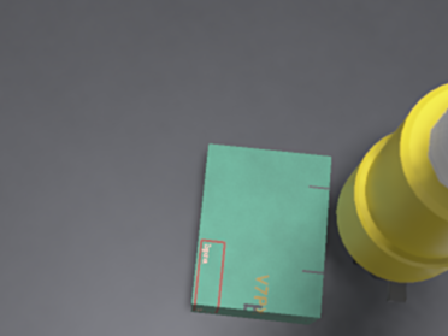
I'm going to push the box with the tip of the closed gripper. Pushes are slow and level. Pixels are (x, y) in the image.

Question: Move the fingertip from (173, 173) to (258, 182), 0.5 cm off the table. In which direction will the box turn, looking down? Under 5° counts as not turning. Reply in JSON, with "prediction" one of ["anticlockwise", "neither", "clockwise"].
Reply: {"prediction": "clockwise"}
